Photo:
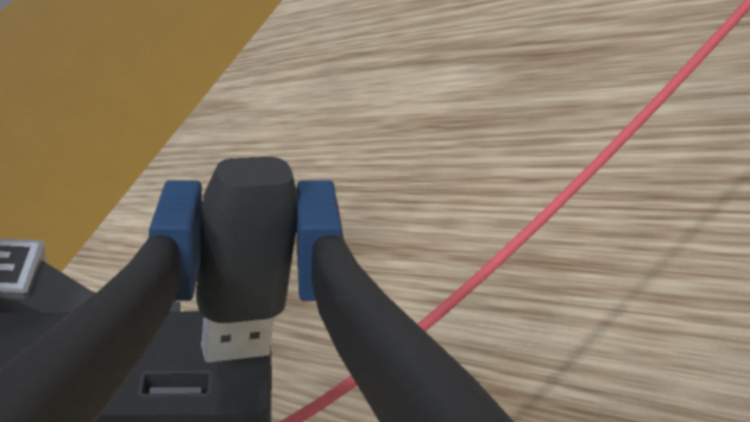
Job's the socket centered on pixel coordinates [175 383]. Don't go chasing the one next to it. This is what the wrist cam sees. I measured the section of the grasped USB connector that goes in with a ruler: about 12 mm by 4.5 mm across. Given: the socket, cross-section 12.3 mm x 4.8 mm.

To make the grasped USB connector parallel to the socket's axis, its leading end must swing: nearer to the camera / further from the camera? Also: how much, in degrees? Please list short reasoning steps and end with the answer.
Leading end at (235, 350)
30 mm back along its center line: (249, 221)
If it were straight, that would be at (226, 224)
The difference has a component of 1.2 px further from the camera
At about 3.86 px/mm, that's 1.2 / 3.86 = 0.3 mm
Its back end leans asin(0.3 / 30) = 1° that way, so its leading end points nearer to the camera
=> further, 1°

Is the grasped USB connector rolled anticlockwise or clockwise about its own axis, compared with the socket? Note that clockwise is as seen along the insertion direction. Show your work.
Across its leading end, its midline runs from (203, 354) to (266, 347)
Matched to the socket, that would run from (202, 347) to (267, 353)
So it's rolled about 15° anticlockwise
=> anticlockwise

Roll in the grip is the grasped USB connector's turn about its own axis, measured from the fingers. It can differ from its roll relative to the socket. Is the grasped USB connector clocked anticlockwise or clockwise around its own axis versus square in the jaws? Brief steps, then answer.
Across its leading end, its midline runs from (203, 354) to (266, 347)
Square in the fingers, that would run from (202, 348) to (267, 352)
So it's rolled about 14° anticlockwise
=> anticlockwise

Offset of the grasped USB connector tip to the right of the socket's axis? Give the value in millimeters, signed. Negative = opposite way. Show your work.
Leading end at (235, 350), socket at (175, 383)
Gap along the axis ≈ 7.5 mm
Pushed straight in, it lands at (237, 378)
Its miss has a component of 62.0 px to the right
Scale that way ≈ 5.34 px/mm
Offset = 62.0 / 5.34 = 11.6 mm
=> 11.6

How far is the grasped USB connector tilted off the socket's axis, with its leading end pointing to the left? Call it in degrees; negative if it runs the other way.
7

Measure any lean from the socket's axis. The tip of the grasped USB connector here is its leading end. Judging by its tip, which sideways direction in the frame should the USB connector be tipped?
Right

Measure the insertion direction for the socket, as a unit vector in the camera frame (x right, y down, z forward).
[0.02, 0.83, 0.56]

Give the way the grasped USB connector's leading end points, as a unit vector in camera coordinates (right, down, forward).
[-0.10, 0.84, 0.53]

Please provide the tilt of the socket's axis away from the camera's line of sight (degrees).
41°
